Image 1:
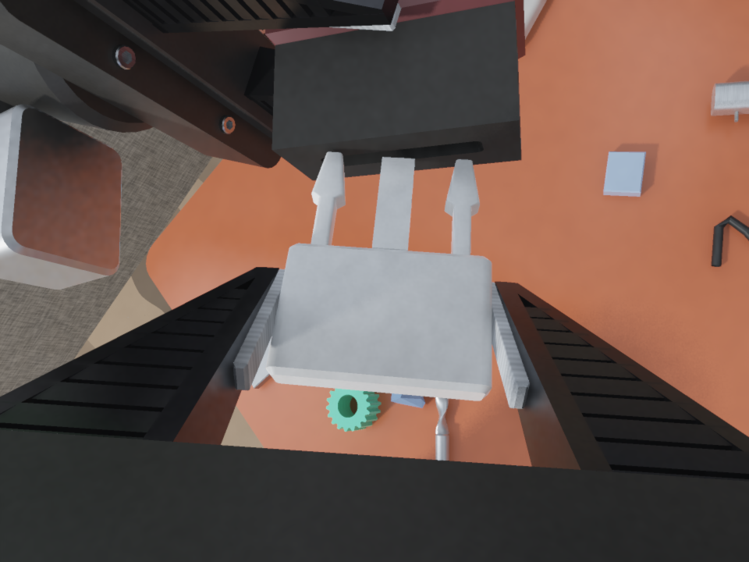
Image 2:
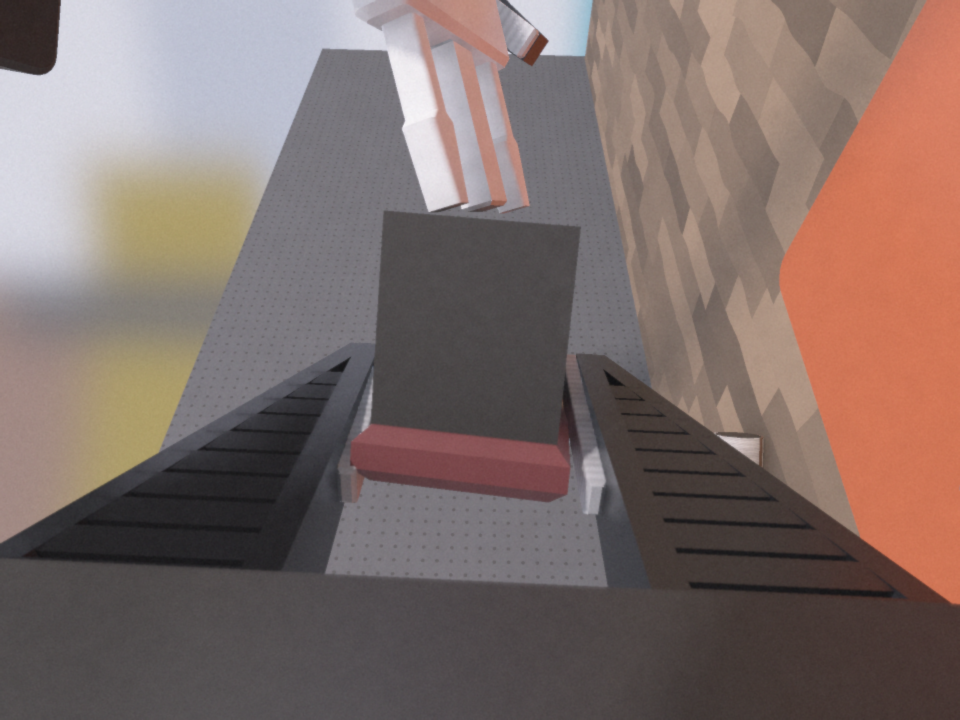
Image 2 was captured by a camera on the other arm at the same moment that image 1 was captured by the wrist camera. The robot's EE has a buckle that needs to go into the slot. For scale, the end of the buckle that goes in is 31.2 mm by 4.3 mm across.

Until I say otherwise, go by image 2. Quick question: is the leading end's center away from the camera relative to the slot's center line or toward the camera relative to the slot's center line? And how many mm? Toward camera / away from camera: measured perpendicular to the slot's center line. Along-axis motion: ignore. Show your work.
Image 2: leading end at (485, 208), slot at (500, 228)
Image 1: leading end at (398, 163), slot at (399, 155)
Let g be the gap along the axis, d the offset away from image 2's camera, and s the offset to the right in image 2
s ≈ -2.2 mm
In image 2 it looks 2.4 mm out along the axis: 1.0 g - 0.04 d = 2.4
In image 1 it looks -0.2 mm across the axis (right is positive): 0.94 d + 0.34 s = -0.2
Solving: g = 2.4 mm, d = 0.6 mm
Final answer: away, 0.6 mm

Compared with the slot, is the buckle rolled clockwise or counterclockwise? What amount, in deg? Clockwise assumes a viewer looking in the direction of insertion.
clockwise, 14°

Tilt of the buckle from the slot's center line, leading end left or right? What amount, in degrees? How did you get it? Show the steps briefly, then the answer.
Leading end at (485, 208)
20 mm back along its center line: (448, 55)
If it were straight, that would be at (499, 49)
The difference has a component of 50.8 px left
At about 7.78 px/mm, that's 50.8 / 7.78 = 6.5 mm
Its rear end leans asin(6.5 / 20) = 19° that way, so its leading end points right
Final answer: right, 19°

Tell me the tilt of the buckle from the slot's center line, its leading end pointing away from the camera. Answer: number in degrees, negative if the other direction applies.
-2

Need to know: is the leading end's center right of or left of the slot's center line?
left

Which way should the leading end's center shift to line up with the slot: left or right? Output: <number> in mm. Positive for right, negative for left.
2.2

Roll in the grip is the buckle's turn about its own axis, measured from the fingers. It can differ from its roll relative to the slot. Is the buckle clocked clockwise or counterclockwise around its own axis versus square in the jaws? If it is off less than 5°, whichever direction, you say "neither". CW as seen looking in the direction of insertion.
neither
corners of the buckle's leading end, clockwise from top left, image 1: (326, 151), (472, 160), (469, 174), (328, 165)
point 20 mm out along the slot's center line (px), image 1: (400, 253)
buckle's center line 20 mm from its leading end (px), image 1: (390, 252)
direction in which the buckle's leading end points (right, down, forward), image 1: [0.10, -0.89, 0.44]
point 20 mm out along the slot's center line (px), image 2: (515, 70)
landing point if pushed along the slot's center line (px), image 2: (484, 227)
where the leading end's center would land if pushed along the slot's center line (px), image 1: (398, 150)

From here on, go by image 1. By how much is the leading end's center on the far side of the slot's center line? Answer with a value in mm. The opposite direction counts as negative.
-2.3

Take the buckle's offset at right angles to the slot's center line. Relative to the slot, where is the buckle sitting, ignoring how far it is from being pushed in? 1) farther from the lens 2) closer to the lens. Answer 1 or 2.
2
